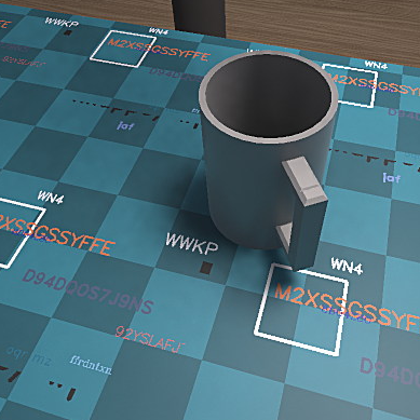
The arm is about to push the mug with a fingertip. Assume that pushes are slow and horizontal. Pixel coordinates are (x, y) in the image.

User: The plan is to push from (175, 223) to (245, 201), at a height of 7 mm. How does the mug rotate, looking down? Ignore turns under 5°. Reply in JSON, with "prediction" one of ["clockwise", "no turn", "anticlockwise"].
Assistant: {"prediction": "clockwise"}
